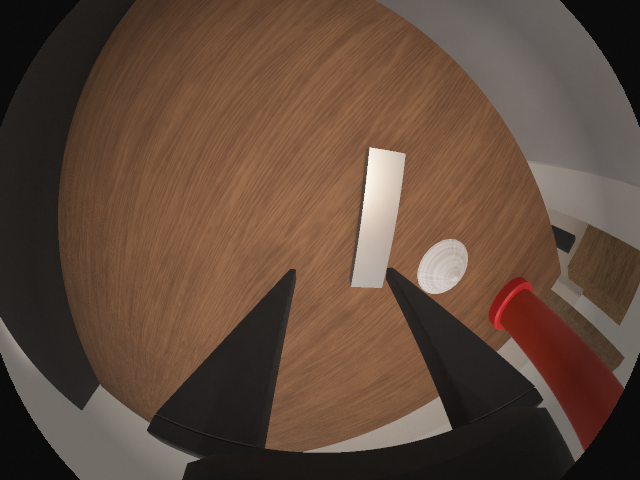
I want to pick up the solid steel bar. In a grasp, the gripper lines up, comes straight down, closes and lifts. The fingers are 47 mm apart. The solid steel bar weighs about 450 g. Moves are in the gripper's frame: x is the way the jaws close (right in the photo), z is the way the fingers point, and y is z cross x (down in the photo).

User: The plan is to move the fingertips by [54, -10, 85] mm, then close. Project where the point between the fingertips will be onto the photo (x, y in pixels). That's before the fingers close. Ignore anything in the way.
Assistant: [392, 216]

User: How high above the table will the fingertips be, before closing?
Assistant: 8 mm

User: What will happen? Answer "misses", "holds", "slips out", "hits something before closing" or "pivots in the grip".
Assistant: hits something before closing

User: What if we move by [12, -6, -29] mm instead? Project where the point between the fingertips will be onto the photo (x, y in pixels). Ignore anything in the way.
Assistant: [380, 295]

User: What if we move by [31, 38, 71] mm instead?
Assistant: [367, 271]

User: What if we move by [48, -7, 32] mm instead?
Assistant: [408, 239]

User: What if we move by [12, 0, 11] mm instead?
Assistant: [360, 264]

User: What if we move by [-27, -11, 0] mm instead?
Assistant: [287, 253]

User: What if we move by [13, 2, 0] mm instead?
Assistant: [365, 276]

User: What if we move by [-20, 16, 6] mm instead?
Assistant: [304, 293]
